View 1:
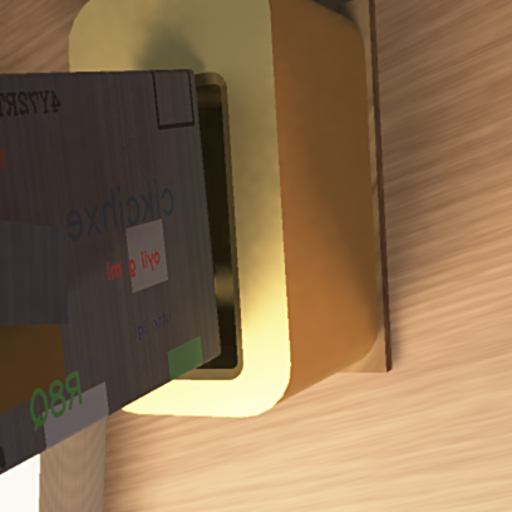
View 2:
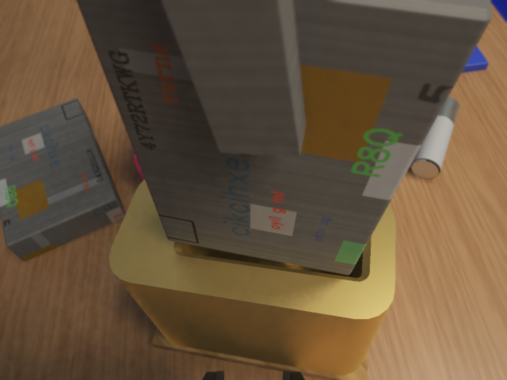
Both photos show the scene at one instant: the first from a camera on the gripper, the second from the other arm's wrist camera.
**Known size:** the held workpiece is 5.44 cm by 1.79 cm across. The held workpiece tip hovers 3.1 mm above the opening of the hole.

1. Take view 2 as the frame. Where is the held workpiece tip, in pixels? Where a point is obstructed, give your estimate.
(262, 231)

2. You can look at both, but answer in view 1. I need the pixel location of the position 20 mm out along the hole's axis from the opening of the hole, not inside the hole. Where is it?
(133, 236)

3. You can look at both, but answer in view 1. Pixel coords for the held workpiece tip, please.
(167, 218)

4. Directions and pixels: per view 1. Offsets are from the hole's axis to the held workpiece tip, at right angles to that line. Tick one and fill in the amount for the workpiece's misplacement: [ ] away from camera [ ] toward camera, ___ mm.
Away from camera, 1.1 mm

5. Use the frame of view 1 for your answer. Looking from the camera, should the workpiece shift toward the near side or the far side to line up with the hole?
Near side

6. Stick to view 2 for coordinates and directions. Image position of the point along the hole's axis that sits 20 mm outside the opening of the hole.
(269, 198)

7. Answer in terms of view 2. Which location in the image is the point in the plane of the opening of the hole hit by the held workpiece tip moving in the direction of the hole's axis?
(262, 236)

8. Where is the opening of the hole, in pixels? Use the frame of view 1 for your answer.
(180, 231)

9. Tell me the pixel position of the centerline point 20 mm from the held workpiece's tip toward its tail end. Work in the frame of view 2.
(264, 197)

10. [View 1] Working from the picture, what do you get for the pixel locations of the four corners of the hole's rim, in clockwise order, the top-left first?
(128, 97), (216, 81), (234, 370), (147, 370)

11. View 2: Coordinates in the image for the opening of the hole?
(272, 234)

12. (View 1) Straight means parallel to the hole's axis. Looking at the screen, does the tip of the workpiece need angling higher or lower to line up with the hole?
Lower

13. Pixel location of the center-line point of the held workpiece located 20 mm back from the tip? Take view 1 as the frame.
(115, 233)

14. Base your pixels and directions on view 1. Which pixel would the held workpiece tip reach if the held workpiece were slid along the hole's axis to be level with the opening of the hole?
(174, 218)

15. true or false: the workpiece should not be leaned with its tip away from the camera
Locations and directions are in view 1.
false

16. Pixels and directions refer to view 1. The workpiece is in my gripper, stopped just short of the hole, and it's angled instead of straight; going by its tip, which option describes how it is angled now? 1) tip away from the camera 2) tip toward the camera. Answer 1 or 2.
2

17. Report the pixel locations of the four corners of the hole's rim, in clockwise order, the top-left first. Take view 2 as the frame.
(195, 199), (365, 220), (362, 275), (178, 249)

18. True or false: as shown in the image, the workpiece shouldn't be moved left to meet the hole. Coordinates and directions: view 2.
True

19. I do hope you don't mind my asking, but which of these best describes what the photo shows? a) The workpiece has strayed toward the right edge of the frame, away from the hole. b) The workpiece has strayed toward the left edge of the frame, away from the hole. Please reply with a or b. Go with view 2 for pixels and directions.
b
